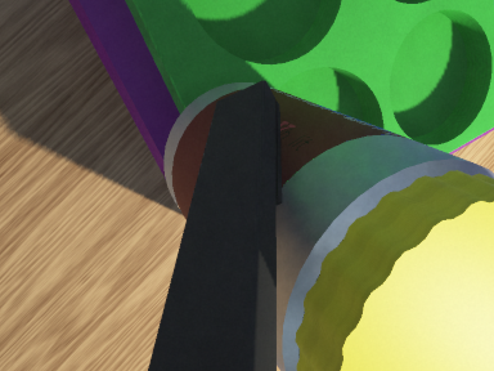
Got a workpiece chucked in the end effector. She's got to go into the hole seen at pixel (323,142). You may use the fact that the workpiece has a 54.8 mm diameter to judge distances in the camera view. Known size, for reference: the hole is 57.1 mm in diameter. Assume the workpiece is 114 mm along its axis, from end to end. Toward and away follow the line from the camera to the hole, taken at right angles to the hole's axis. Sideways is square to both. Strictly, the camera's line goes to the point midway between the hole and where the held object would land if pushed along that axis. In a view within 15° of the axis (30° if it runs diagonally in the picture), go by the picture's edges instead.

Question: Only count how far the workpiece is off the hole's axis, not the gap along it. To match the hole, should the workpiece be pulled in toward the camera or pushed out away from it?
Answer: Pushed out
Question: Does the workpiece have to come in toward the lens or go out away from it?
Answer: out
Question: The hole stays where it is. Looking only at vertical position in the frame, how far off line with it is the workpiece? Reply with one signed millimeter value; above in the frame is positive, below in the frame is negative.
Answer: -21 mm
